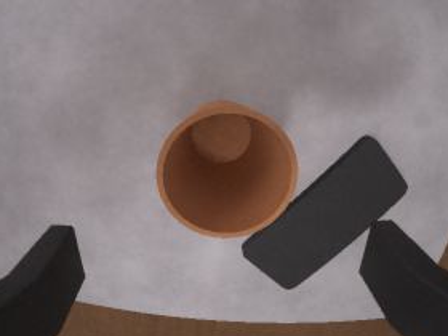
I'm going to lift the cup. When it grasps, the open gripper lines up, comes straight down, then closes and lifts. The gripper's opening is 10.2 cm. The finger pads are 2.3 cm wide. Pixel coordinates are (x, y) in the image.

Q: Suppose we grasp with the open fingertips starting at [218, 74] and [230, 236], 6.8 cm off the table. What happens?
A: It's held firmly, and lifts cleanly.
